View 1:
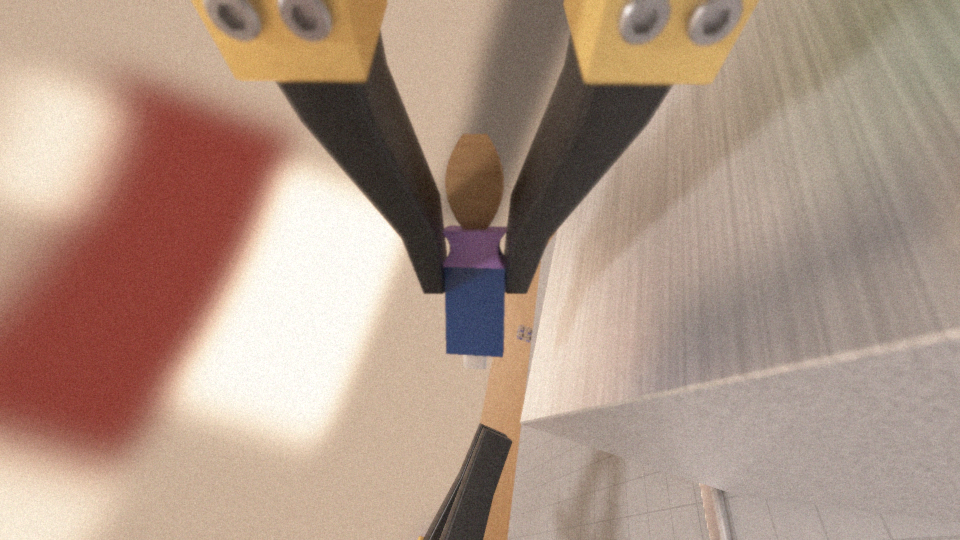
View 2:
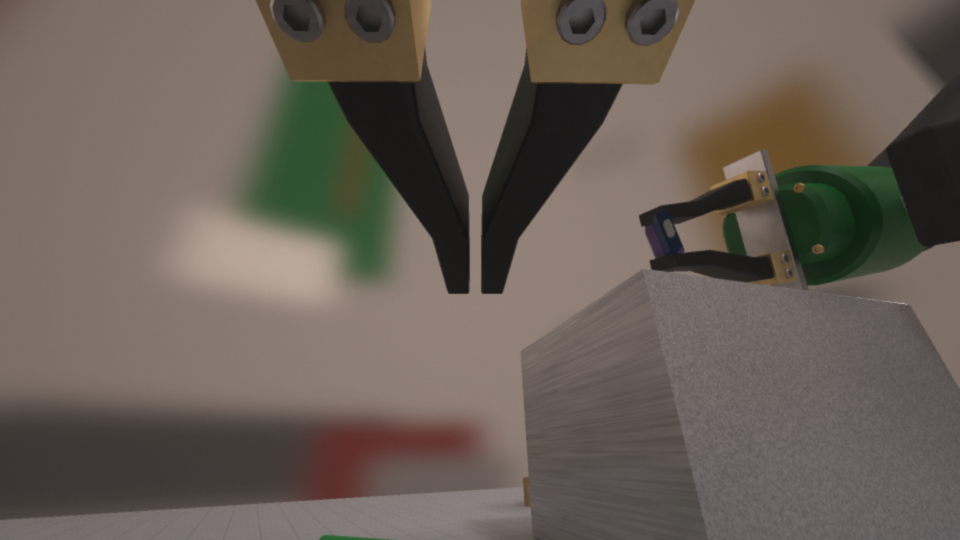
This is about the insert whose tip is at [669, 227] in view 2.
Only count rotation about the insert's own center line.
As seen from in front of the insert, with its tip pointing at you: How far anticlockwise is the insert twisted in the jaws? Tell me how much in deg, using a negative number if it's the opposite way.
8

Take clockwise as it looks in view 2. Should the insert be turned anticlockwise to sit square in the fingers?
no
